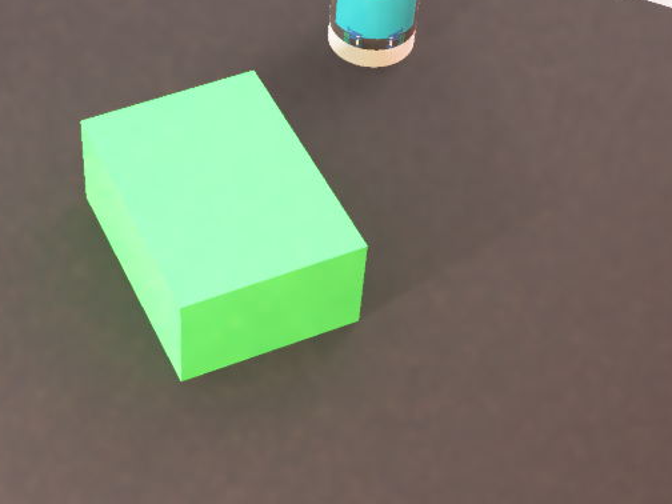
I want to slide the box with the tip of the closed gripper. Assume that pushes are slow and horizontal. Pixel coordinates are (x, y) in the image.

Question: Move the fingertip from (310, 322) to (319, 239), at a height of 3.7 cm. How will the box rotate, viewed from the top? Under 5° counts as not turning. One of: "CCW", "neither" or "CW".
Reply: CCW
